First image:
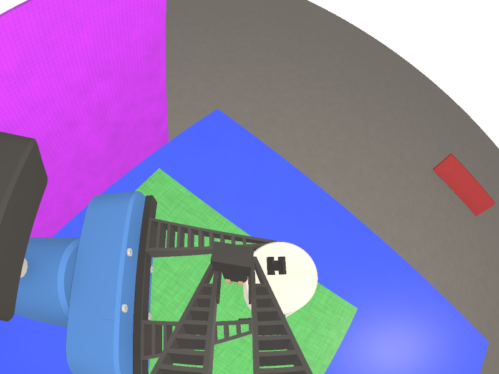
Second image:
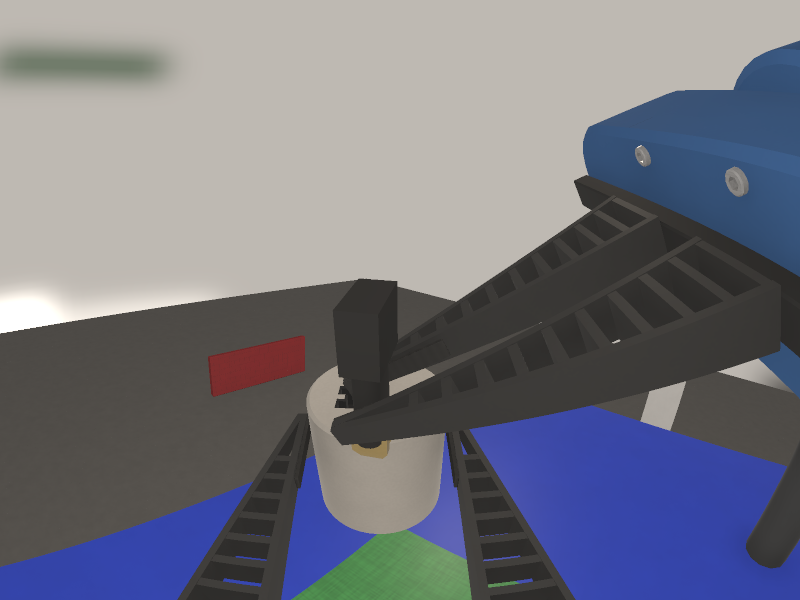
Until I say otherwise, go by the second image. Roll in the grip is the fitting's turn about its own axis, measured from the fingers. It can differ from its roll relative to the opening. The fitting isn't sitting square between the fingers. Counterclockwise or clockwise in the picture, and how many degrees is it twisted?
Clockwise, 9.9°

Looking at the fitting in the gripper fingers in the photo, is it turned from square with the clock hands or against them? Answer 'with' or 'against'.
with

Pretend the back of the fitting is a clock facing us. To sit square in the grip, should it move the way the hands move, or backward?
It should move backward, 9.9°.

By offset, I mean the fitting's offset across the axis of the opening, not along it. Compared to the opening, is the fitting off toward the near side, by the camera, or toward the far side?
Toward the near side, 23.2 mm.

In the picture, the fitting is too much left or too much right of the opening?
Too much right

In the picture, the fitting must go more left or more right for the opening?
More left

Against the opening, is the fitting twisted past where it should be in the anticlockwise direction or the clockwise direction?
clockwise

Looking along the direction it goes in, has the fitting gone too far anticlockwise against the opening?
No

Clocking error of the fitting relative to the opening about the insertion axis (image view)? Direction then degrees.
CW 9.9 deg
